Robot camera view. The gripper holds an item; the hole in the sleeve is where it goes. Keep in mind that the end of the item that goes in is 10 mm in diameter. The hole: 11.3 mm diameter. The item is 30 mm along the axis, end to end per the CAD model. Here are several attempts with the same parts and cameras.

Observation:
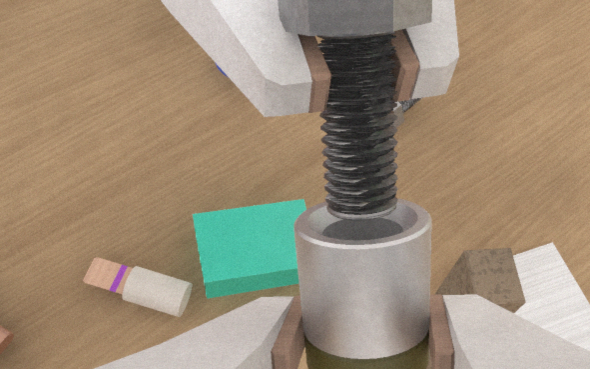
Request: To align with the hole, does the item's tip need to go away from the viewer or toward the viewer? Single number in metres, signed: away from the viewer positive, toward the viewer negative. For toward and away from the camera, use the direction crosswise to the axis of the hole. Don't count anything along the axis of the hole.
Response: 0.0000
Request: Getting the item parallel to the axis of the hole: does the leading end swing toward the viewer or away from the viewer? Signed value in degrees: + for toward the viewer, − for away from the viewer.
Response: 0

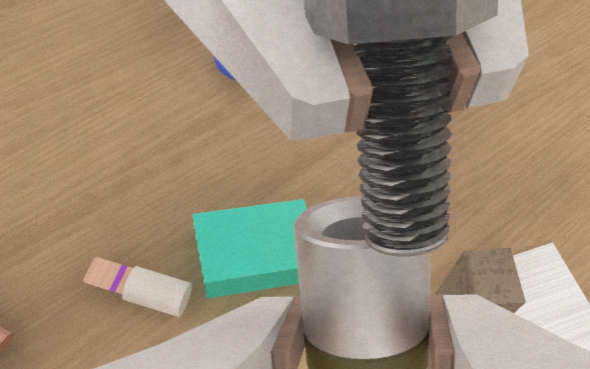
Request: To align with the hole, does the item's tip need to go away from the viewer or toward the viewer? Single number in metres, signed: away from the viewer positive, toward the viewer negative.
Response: 0.0136
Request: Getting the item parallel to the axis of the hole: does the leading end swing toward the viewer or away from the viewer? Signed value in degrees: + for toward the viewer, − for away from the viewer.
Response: 4

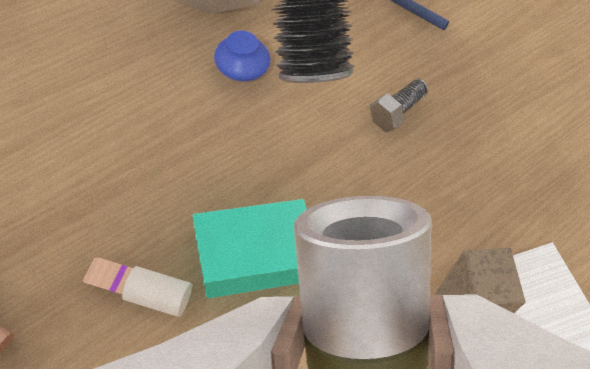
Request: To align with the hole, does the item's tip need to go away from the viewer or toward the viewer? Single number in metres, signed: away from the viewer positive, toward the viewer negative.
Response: -0.0027
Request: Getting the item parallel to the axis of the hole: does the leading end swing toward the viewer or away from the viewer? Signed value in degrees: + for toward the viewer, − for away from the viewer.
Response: 0

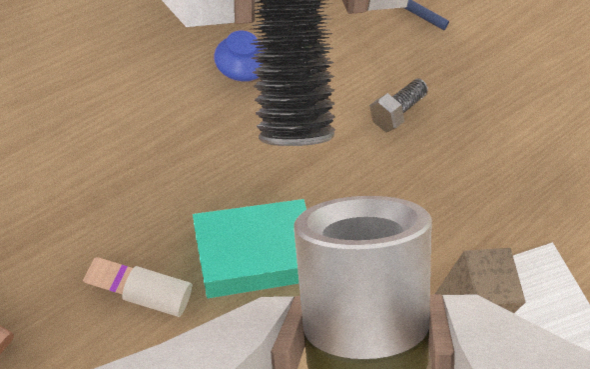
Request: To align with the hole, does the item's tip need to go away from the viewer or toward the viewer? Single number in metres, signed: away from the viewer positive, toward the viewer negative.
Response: 0.0018
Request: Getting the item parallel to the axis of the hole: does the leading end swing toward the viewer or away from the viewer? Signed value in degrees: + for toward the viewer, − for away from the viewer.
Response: -3

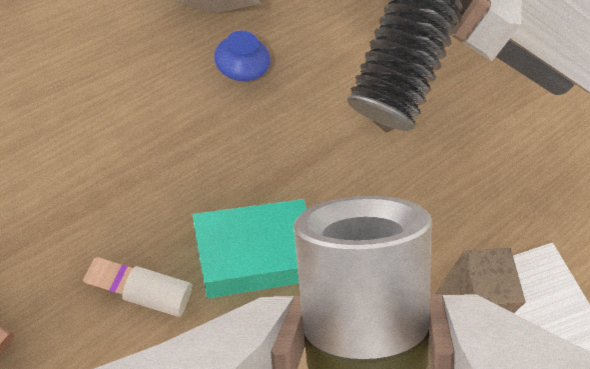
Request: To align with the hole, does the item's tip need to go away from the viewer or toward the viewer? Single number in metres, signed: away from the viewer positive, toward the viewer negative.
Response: -0.0036
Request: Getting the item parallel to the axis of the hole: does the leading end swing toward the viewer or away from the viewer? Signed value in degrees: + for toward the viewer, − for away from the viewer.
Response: -24

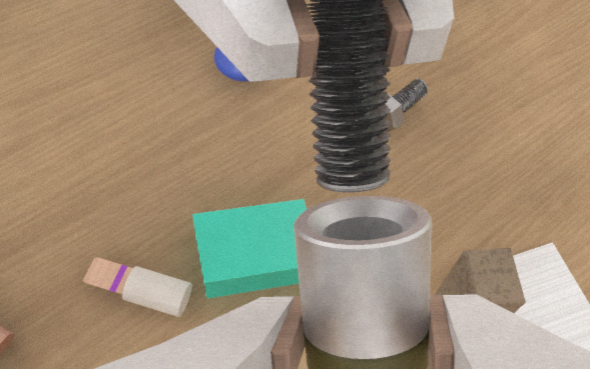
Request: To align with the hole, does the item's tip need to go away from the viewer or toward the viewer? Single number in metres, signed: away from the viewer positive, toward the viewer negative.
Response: 0.0017
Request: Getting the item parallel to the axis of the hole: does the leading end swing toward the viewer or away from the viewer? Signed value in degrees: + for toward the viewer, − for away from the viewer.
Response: 0
